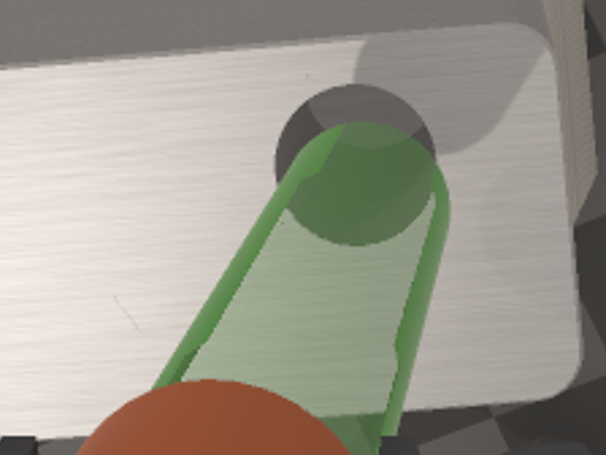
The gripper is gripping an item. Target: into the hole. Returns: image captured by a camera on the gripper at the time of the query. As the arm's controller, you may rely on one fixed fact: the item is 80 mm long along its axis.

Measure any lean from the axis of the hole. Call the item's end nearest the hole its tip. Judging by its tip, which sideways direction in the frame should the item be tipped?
Left

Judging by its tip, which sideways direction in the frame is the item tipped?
Right

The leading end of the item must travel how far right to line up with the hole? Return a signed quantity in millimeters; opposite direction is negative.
-2.2

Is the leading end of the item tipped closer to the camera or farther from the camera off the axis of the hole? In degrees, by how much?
farther, 1°

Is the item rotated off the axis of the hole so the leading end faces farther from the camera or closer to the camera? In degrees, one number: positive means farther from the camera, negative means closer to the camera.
1

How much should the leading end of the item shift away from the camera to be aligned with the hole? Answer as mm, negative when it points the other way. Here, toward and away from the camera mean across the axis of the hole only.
2.5

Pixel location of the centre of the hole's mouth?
(355, 165)

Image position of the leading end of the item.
(366, 204)

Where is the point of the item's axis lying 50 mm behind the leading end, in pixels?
(270, 428)

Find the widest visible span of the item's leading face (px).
156 px

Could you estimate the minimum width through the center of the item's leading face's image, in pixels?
148 px

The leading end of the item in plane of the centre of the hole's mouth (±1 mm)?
no

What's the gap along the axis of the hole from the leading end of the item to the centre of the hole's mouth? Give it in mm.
18.2 mm

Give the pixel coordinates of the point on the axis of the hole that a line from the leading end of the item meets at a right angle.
(344, 222)

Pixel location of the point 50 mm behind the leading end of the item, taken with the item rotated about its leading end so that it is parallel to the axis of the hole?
(328, 448)

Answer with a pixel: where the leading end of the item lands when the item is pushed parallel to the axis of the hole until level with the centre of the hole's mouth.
(375, 149)

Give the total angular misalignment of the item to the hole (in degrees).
6°
